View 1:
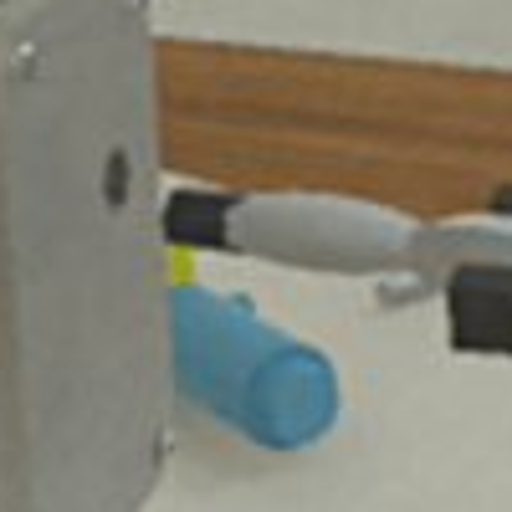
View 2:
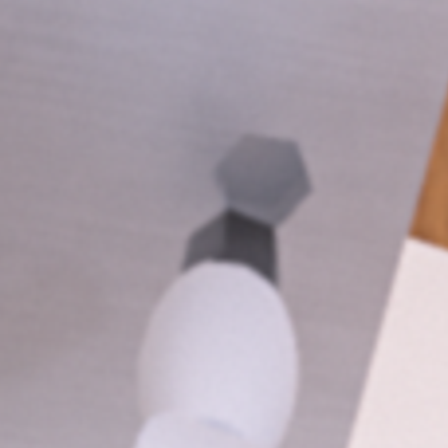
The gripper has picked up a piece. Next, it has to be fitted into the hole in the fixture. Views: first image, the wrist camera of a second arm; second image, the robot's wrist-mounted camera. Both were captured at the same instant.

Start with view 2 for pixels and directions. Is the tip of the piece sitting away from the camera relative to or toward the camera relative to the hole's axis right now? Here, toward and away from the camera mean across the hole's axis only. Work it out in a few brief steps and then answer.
View 2: leading end at (235, 252), hole at (262, 181)
View 1: leading end at (174, 215), hole at (117, 180)
Let g be the gap along the axis, d the offset away from view 2's camera, and s the offset to the right in view 2
s ≈ -2.9 mm
In view 2 it looks 5.3 mm out along the axis: 0.35 g + 0.94 d + 0.03 s = 5.3
In view 1 it looks 7.4 mm out along the axis: 0.92 g + 0.23 d + 0.32 s = 7.4
Solving: g = 8.4 mm, d = 2.6 mm
So: Away

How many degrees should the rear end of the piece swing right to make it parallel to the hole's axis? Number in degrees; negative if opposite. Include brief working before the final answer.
Leading end at (235, 252)
30 mm back along its center line: (209, 437)
If it were straight, that would be at (248, 431)
The difference has a component of 39.8 px left
At about 14.91 px/mm, that's 39.8 / 14.91 = 2.7 mm
Its rear end leans asin(2.7 / 30) = 5° that way, so its leading end points right
So: 5

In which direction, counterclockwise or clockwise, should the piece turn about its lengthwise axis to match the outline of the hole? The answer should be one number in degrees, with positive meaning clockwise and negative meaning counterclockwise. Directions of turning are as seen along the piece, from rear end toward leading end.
-12
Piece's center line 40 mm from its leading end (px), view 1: (476, 254)
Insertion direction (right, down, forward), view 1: [-0.97, -0.05, 0.26]
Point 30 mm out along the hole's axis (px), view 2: (281, 335)
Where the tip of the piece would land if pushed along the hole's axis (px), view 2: (232, 215)
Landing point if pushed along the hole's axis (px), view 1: (112, 210)

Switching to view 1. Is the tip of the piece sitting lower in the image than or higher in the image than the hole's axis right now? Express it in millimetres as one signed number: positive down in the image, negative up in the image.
3.9

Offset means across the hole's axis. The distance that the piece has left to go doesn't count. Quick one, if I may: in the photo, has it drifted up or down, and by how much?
Down, 3.9 mm
